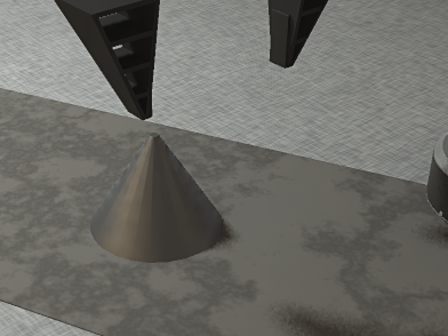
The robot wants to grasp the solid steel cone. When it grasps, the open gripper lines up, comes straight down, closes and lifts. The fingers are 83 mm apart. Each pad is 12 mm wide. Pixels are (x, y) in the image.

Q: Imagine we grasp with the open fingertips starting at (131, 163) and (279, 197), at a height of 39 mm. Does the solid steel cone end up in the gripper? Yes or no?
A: No
